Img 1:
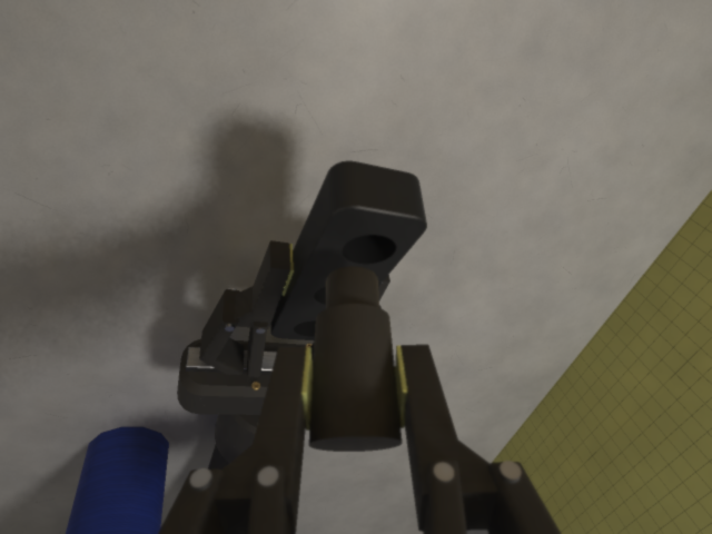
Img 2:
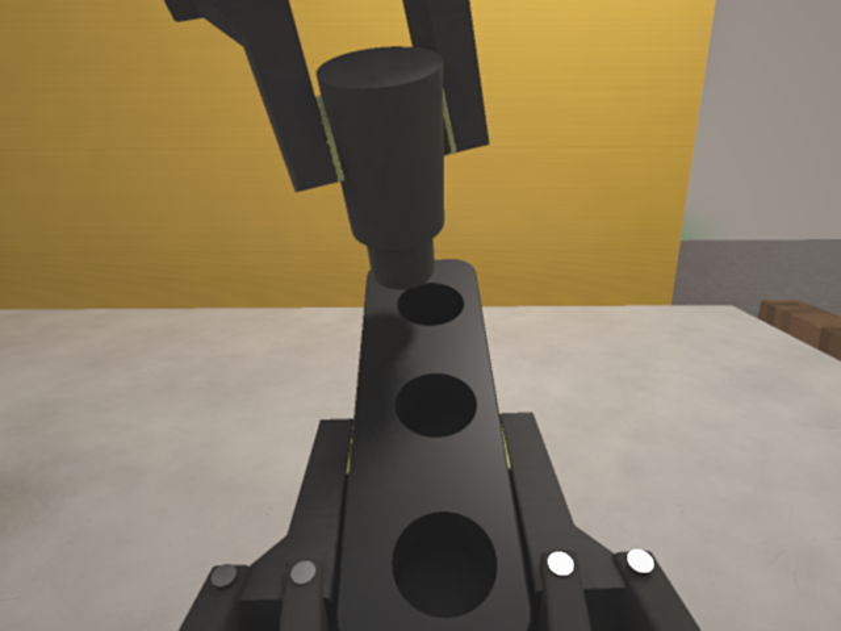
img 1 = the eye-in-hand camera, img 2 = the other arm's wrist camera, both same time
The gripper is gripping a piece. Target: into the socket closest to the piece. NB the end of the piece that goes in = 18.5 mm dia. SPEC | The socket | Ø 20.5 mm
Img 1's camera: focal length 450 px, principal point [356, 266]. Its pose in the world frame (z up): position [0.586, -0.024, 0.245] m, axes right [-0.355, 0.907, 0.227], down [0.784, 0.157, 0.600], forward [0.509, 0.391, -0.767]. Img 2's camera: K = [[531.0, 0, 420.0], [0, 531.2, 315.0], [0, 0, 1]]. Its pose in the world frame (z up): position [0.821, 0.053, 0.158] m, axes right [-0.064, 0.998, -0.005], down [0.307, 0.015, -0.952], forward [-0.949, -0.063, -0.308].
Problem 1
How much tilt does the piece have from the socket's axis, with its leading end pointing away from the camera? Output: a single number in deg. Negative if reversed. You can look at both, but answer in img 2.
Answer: 1
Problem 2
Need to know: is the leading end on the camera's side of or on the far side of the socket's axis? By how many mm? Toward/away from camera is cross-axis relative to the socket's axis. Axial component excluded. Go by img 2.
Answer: 0.4 mm to the camera's side
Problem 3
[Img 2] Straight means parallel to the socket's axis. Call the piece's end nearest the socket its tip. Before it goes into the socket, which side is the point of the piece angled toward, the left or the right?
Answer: It's angled toward the right.
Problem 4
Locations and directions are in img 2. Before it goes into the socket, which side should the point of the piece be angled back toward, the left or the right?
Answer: It should be angled back toward the left.
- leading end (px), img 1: [352, 278]
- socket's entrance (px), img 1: [369, 250]
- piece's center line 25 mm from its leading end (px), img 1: [353, 345]
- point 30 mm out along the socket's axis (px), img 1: [376, 323]
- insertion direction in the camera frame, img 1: [-0.07, -0.86, 0.50]
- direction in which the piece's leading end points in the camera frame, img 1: [-0.02, -0.86, 0.50]
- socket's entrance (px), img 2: [430, 303]
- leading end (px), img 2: [403, 270]
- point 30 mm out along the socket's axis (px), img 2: [428, 217]
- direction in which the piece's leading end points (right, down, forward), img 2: [0.07, 0.74, 0.67]
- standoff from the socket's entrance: 13.1 mm
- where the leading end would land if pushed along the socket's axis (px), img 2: [405, 305]
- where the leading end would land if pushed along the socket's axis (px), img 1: [349, 248]
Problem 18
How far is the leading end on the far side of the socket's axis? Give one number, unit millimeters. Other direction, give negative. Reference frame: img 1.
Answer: -2.6
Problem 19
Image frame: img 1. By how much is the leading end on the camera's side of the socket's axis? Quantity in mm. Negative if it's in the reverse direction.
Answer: 2.6
